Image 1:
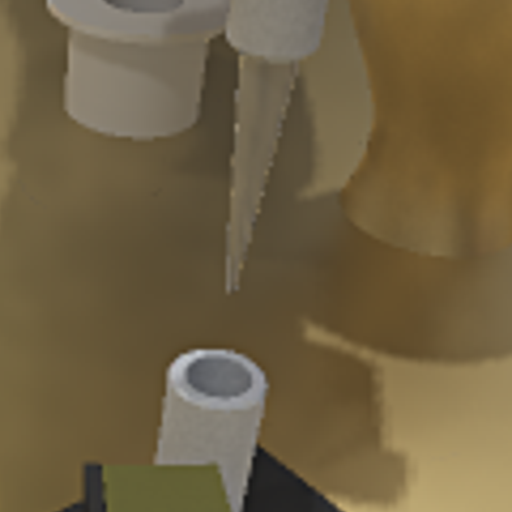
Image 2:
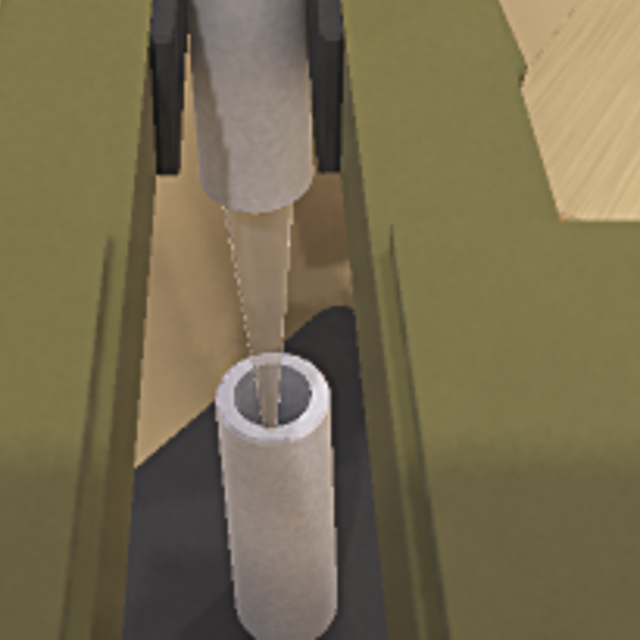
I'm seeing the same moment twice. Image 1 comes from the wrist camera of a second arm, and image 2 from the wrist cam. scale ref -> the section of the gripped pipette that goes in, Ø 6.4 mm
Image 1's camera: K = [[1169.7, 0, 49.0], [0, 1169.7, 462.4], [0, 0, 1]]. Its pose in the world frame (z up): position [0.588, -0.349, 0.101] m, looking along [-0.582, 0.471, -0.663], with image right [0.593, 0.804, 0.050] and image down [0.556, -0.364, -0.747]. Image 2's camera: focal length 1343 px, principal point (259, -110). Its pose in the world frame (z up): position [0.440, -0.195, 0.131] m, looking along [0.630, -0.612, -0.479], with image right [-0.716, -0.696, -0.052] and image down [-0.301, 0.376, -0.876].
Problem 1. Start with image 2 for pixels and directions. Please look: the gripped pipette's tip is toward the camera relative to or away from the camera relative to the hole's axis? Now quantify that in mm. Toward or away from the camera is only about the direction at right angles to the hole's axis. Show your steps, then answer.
Image 2: bottom at (270, 426), hole at (272, 394)
Image 1: bottom at (230, 289), hole at (218, 376)
Let g be the gap along the axis, d the offset away from image 2's camera, and s the offset to the right in image 2
s ≈ -0.4 mm
In image 2 it looks -2.9 mm out along the axis: 0.65 g + 0.76 d = -2.9
In image 1 it looks 10.8 mm out along the axis: 0.81 g - 0.59 d - 0.06 s = 10.8
Solving: g = 6.5 mm, d = -9.4 mm
Answer: Toward, 9.4 mm

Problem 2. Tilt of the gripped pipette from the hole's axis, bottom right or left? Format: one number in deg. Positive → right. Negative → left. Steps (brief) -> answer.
Bottom at (270, 426)
30 mm back along its center line: (257, 186)
If it were straight, that would be at (253, 189)
The difference has a component of 3.8 px right
At about 11.55 px/mm, that's 3.8 / 11.55 = 0.3 mm
Its top leans asin(0.3 / 30) = 1° that way, so its bottom points left
Answer: -1

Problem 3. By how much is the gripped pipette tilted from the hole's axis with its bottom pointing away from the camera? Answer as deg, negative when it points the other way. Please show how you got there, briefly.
If it were straight, the gripped pipette would be seen about 40° from end-on
It's seen about 40° from end-on
Its top leans 40 - 40 = 0°
Answer: 0
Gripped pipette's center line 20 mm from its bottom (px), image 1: (255, 139)
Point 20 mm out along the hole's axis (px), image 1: (245, 231)
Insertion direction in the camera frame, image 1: [-0.05, 0.75, 0.66]
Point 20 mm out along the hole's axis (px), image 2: (262, 253)
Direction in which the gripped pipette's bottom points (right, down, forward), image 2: [0.04, 0.88, 0.47]
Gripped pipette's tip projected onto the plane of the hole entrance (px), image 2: (273, 471)
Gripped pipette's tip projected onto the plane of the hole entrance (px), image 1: (222, 332)
